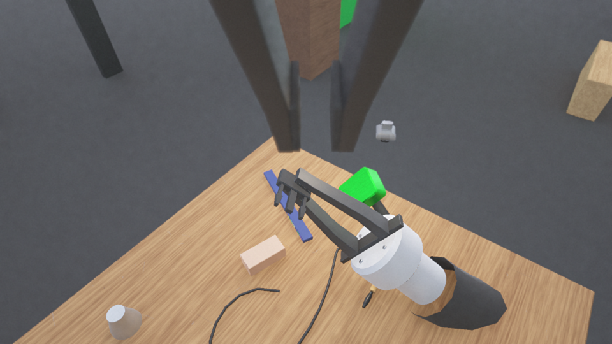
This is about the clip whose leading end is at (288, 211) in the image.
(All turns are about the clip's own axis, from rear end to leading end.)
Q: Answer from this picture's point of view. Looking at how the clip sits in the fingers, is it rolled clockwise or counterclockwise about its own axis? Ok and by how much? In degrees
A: Counterclockwise, 8 degrees
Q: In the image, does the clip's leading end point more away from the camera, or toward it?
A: Toward
